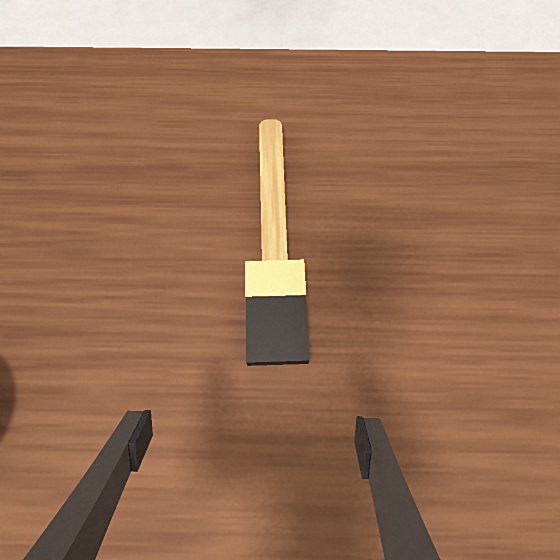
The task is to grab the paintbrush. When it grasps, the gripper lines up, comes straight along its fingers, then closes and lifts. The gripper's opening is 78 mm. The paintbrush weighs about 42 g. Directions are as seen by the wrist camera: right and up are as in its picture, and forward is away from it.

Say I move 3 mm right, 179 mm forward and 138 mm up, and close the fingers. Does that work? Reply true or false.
true

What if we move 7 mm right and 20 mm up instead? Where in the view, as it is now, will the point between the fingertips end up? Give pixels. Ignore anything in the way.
[271, 372]

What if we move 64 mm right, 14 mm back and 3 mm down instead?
[430, 447]

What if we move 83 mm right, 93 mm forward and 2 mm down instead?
[404, 379]

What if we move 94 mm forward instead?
[262, 375]
